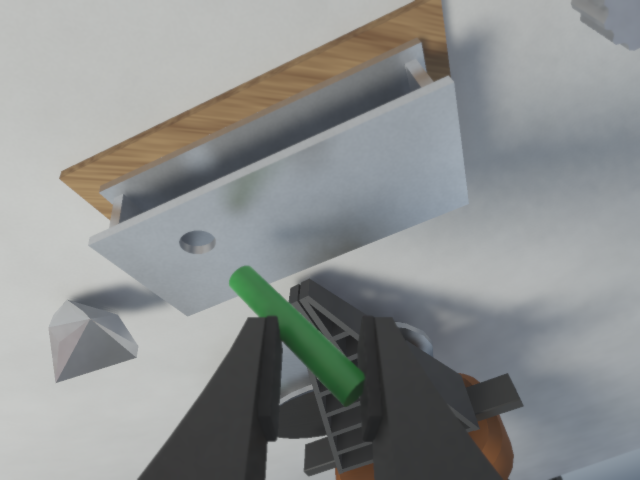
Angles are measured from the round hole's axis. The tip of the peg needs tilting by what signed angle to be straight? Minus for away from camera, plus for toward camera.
+9°

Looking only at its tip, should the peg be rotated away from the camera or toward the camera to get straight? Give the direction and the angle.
Toward the camera, 9°

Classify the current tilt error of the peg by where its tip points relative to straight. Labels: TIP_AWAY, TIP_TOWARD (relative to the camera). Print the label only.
TIP_AWAY

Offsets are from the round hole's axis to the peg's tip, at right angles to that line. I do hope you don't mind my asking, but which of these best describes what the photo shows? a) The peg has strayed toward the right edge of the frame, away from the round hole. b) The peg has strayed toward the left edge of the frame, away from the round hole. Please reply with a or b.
a

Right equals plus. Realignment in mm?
-10.2 mm

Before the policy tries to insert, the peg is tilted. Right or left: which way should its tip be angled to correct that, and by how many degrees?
Right, 29 degrees
